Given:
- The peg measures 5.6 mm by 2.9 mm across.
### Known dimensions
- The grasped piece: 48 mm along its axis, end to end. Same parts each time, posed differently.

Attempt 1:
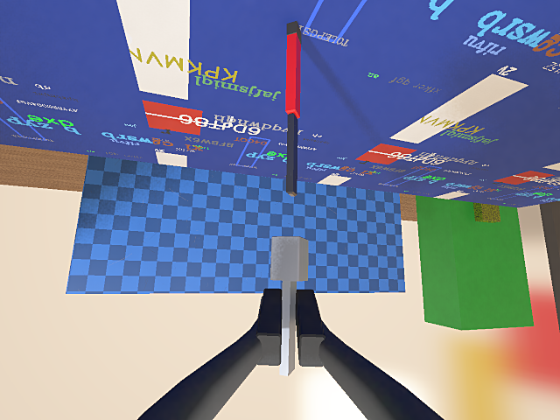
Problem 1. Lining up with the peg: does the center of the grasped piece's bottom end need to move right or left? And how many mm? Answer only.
0.0 mm

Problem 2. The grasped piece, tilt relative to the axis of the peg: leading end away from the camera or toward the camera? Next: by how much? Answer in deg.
0°

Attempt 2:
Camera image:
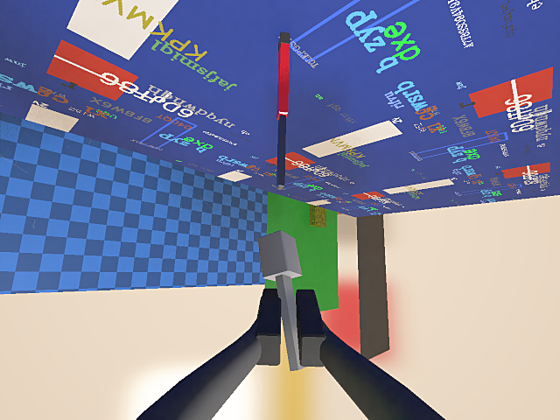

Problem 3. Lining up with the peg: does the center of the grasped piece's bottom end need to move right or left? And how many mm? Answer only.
right, 1.1 mm

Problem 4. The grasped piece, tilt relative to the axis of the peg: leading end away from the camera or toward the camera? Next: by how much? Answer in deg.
away, 14°

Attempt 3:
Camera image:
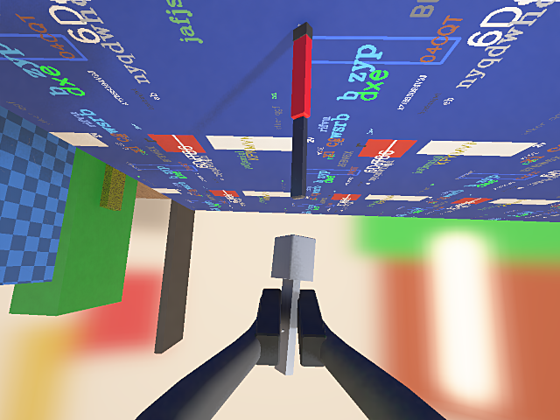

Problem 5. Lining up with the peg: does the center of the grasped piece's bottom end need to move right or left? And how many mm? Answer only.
right, 0.8 mm

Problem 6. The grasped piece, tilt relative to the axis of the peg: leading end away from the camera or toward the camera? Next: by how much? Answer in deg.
away, 4°
